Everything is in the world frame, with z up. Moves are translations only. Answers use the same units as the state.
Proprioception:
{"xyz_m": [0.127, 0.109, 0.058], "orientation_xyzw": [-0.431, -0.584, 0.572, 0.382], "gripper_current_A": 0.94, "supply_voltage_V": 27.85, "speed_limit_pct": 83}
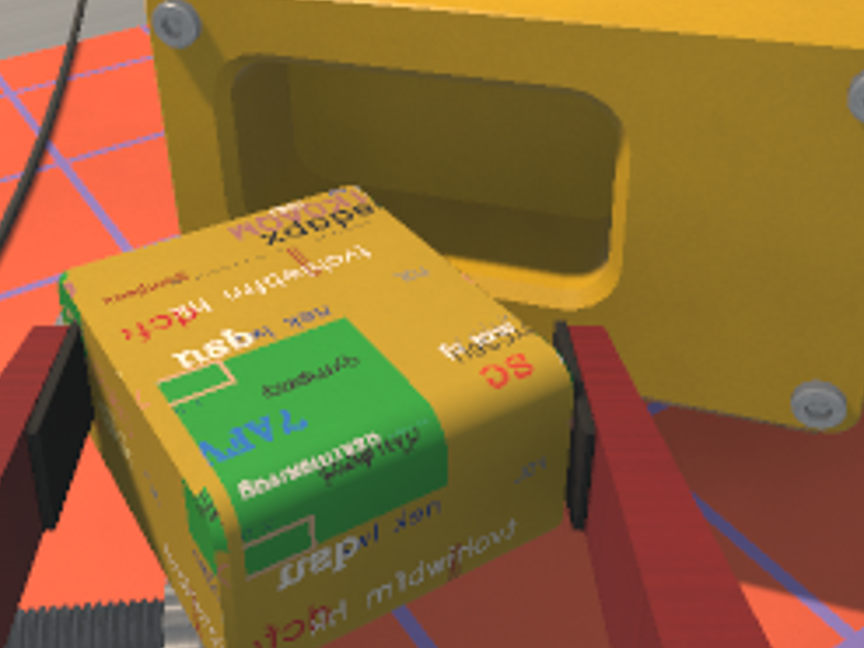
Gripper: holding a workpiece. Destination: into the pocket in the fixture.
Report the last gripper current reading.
0.94 A
